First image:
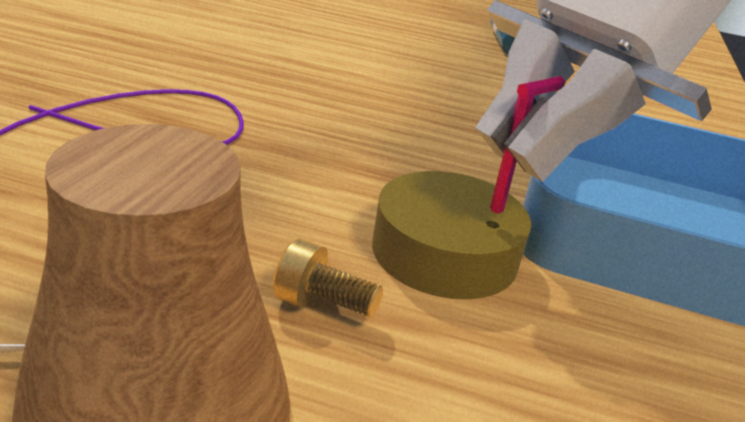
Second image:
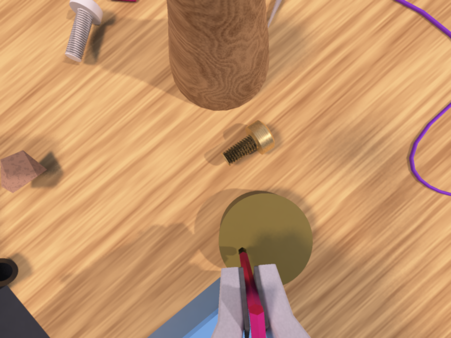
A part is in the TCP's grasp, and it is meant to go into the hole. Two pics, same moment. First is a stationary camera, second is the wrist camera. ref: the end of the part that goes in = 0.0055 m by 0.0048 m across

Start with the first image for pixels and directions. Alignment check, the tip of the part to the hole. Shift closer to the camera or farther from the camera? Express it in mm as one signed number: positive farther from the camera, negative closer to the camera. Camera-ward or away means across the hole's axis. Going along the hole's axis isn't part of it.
0.0
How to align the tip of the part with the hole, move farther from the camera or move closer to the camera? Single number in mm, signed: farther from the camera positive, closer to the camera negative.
0.0
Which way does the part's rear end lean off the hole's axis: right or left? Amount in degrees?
0 deg
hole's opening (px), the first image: [492, 224]
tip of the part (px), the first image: [496, 210]
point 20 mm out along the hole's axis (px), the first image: [504, 179]
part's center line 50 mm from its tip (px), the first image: [528, 88]
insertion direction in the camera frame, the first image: [-0.13, 0.84, 0.52]
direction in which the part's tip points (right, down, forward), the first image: [-0.13, 0.84, 0.52]
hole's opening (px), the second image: [242, 251]
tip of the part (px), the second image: [243, 256]
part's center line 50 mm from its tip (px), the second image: [257, 318]
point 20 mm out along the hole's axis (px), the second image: [245, 266]
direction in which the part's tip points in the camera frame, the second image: [0.00, 0.03, 1.00]
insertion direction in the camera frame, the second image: [0.00, 0.03, 1.00]
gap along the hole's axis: 6.5 mm
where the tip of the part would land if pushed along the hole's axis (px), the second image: [242, 251]
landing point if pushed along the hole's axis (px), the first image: [492, 224]
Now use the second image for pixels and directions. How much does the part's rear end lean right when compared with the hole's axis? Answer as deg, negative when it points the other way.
0
